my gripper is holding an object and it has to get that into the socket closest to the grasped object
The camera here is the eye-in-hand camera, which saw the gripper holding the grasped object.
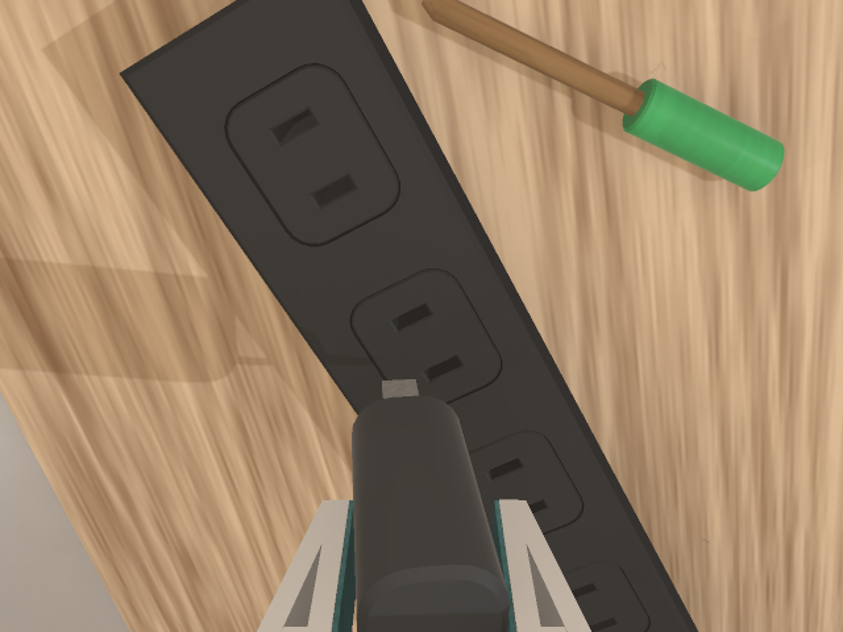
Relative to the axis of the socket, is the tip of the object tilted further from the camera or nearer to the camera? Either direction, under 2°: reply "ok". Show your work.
If it were straight, the object would be seen about 34° from end-on
It's seen about 31° from end-on
Its back end leans 34 - 31 = 3° nearer to the camera, so its tip points further from the camera
Final answer: further
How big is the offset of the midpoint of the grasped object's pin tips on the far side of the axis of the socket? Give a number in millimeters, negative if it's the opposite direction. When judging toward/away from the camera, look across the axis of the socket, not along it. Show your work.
Tip at (399, 411), socket at (427, 344)
Gap along the axis ≈ 7.3 mm
Pushed straight in, it lands at (400, 391)
Its miss has a component of 47.4 px further from the camera
Scale that way ≈ 4.41 px/mm
Offset = 47.4 / 4.41 = 10.7 mm
Final answer: 10.7
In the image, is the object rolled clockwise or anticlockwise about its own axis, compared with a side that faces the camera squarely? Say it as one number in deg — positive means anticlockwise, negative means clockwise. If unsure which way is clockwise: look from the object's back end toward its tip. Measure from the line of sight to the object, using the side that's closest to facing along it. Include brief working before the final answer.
Across its tip, its midline runs from (382, 412) to (415, 411)
Square to the camera, that would run from (382, 414) to (415, 409)
So it's rolled about 6° clockwise
Final answer: -6
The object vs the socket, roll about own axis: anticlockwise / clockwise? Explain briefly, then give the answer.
Across its tip, its midline runs from (382, 412) to (415, 411)
Matched to the socket, that would run from (384, 419) to (413, 404)
So it's rolled about 28° clockwise
Final answer: clockwise
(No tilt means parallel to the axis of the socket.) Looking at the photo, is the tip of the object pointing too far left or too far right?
It's pointing too far left.
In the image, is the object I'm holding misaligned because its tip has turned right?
No
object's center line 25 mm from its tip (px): (411, 493)
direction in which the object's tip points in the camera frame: [-0.11, -0.39, 0.91]
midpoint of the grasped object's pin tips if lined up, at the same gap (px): (427, 363)
